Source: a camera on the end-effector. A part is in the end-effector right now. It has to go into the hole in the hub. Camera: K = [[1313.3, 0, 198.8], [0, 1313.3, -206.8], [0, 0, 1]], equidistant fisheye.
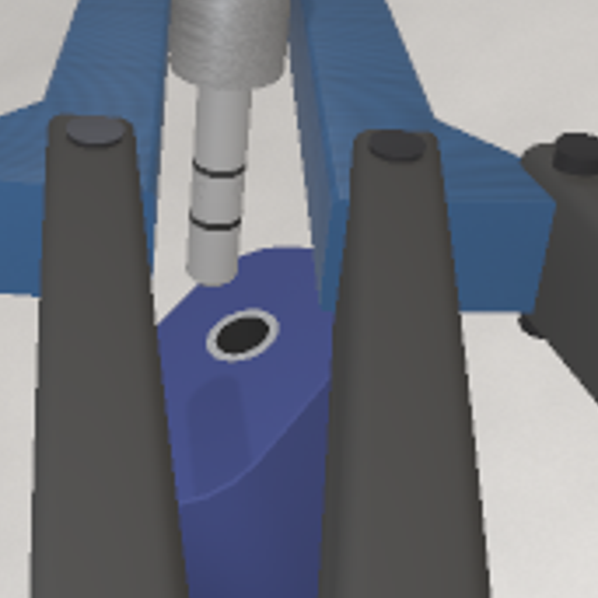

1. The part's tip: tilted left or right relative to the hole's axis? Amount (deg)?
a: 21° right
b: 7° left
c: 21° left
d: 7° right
c
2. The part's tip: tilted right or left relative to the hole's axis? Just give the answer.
left
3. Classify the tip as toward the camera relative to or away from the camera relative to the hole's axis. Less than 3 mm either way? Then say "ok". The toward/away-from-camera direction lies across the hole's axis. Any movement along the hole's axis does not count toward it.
ok
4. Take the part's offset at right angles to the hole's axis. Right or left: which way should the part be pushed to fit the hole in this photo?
It should be pushed to the right.
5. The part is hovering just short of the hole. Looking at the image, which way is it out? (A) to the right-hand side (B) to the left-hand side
B
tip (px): (211, 276)
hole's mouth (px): (242, 335)
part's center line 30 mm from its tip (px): (226, 64)
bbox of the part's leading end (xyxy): [193, 266, 228, 286]
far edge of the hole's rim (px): (235, 319)
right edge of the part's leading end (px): (228, 274)
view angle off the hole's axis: 50°
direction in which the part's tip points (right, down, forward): [-0.06, 0.97, 0.25]
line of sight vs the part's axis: 54°
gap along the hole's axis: 10 mm
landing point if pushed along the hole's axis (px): (234, 334)
